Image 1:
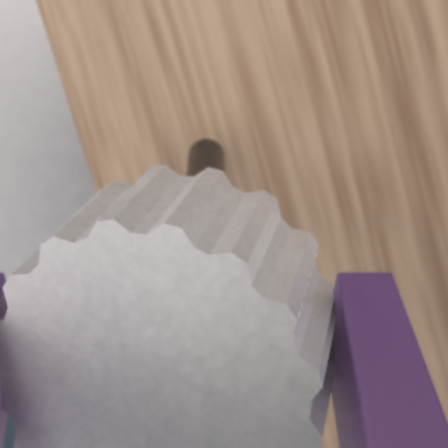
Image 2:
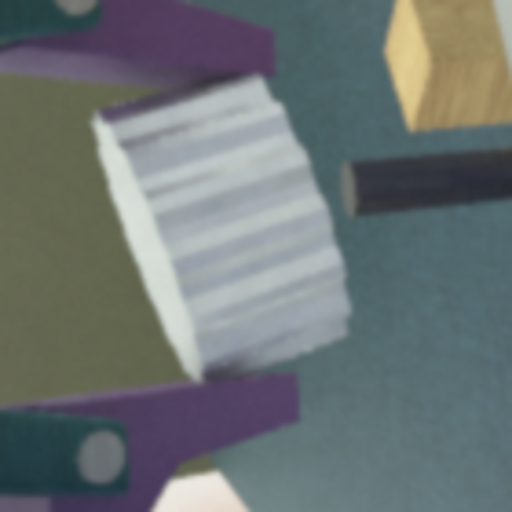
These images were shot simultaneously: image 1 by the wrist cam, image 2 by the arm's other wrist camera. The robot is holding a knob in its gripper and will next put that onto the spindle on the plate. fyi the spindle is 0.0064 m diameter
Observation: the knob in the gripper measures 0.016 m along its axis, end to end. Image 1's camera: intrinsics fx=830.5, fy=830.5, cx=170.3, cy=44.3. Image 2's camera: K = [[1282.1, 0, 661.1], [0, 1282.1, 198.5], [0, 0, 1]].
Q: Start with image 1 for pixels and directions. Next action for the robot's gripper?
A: Tilt the knob's back end 13° right, pivoting on its leading end. Shift the knob 1 mm right and 1 mm farther from the camera. Then slide it straight on.
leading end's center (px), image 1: (191, 306)
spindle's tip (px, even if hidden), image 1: (201, 290)
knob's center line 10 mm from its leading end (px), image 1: (163, 355)
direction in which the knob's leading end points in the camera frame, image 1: [0.28, -0.17, 0.94]
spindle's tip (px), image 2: (348, 189)
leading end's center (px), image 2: (290, 205)
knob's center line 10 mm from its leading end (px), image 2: (201, 235)
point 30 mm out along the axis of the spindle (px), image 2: (55, 218)
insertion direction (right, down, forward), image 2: [0.89, -0.10, 0.45]
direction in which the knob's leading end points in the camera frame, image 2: [0.83, -0.33, 0.45]
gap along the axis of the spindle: 6 mm
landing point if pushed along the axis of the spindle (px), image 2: (346, 199)
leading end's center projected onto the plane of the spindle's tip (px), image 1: (192, 280)
